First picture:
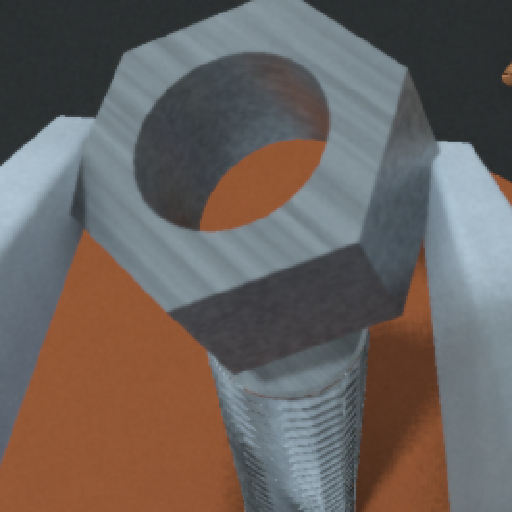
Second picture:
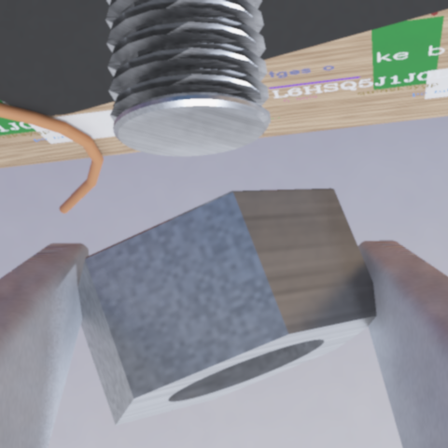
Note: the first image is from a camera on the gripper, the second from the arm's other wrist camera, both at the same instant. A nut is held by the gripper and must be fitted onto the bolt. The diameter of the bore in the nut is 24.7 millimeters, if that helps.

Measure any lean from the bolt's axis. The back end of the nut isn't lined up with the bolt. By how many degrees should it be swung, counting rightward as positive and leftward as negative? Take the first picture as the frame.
+17°
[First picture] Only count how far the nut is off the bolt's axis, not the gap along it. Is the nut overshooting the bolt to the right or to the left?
right
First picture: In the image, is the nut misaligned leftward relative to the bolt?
No
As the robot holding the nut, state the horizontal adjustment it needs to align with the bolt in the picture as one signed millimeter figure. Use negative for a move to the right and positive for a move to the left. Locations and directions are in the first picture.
+0.9 mm
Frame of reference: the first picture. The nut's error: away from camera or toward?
Away from the camera.
